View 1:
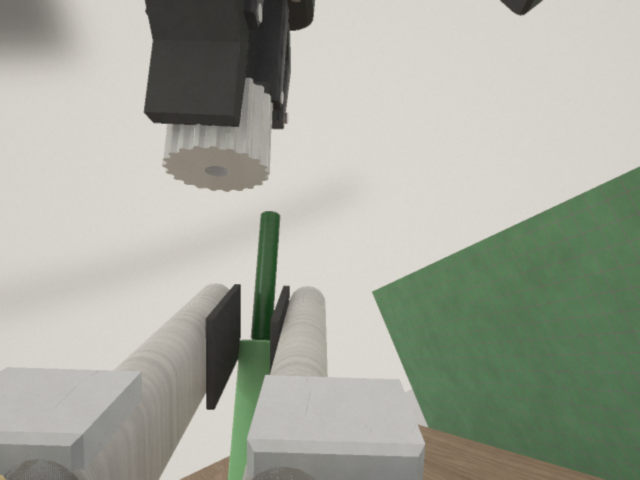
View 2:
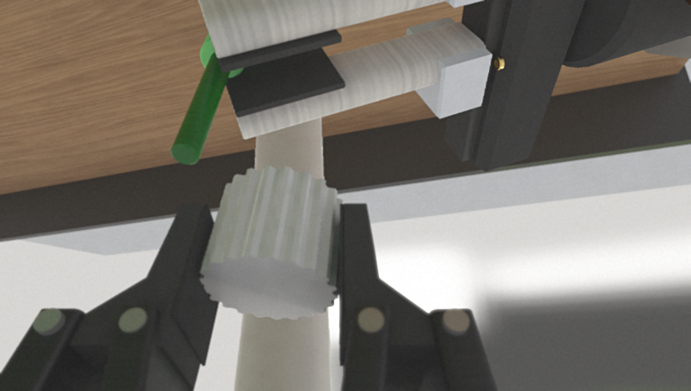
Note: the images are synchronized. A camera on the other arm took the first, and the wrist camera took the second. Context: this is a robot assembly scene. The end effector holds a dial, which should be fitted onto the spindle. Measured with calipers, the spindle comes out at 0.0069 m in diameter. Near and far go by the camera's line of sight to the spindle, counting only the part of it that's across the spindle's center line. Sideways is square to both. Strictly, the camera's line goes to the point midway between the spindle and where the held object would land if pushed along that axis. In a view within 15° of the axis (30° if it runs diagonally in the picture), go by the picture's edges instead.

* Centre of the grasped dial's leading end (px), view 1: (217, 171)
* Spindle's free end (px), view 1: (270, 213)
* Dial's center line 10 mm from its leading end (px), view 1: (219, 141)
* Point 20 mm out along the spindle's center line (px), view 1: (274, 160)
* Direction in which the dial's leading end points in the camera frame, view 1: [0.00, 0.96, -0.28]
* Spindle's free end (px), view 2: (184, 156)
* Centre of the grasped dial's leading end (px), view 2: (284, 206)
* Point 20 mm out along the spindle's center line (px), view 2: (159, 220)
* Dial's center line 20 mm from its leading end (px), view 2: (271, 276)
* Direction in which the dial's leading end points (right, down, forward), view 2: [0.06, -0.78, 0.63]
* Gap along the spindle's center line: 5.1 mm
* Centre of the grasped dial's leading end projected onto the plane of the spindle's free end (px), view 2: (286, 191)
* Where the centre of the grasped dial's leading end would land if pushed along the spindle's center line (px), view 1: (215, 187)
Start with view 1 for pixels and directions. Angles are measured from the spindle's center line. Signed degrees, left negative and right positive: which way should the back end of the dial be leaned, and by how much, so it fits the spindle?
+2°
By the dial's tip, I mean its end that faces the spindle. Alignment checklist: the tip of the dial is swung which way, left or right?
right
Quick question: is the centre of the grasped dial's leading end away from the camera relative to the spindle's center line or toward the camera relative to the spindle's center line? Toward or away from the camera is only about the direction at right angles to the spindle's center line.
Toward
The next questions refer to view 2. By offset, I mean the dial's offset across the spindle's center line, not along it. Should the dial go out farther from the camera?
No
